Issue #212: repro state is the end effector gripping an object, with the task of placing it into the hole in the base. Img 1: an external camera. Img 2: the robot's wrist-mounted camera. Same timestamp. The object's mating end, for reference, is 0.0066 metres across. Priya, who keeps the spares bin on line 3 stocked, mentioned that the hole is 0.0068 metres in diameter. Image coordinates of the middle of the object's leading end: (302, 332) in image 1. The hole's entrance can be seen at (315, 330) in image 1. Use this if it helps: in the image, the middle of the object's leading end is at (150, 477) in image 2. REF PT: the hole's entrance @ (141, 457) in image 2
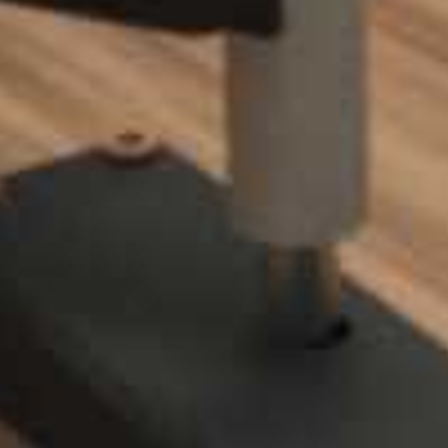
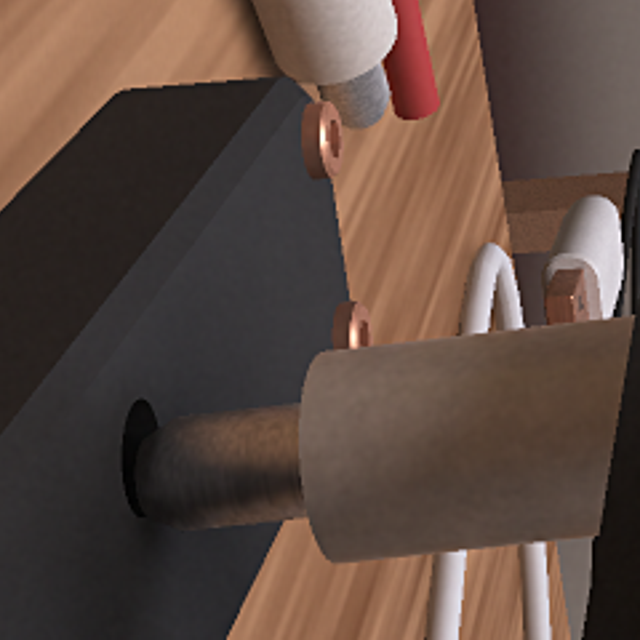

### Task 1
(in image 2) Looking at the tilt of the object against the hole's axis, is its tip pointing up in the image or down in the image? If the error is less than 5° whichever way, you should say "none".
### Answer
none
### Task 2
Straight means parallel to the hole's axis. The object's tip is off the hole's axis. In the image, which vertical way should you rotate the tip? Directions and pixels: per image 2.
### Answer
Up
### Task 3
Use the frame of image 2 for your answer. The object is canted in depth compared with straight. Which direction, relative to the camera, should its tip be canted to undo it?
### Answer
Toward the camera
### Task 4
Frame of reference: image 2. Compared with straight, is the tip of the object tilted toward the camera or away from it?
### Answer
The tip is tilted 2° away from the camera.
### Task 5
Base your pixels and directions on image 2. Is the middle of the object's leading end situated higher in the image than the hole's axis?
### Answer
no
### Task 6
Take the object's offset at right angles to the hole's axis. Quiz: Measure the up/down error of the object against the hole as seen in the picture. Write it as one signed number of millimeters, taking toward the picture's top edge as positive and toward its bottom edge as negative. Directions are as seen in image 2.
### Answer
-1.1 mm
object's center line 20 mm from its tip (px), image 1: (297, 118)
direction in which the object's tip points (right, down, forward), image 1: [-0.01, 0.93, 0.35]
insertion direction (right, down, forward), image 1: [0.02, 0.92, 0.40]
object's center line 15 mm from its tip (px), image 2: (397, 449)
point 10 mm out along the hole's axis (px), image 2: (308, 445)
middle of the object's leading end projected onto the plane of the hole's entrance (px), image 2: (145, 477)
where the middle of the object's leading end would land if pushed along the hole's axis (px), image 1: (302, 335)
